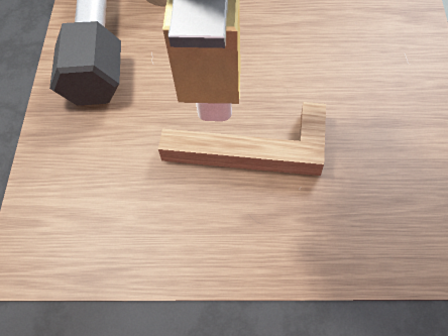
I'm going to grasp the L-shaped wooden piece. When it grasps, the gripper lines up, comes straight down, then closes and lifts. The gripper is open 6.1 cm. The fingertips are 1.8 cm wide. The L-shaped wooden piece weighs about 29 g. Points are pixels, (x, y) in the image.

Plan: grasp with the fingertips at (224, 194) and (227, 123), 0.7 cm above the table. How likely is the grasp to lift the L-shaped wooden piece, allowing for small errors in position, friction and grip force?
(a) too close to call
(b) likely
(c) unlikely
b
